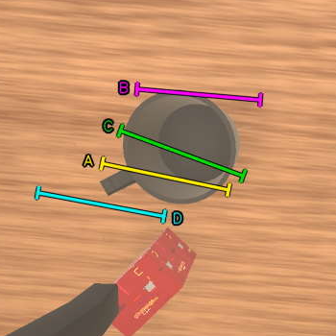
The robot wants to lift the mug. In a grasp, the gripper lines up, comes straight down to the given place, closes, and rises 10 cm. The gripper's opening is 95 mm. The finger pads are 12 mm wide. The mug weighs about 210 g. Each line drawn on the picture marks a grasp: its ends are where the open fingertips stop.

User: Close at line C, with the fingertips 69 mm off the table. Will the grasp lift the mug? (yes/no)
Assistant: yes
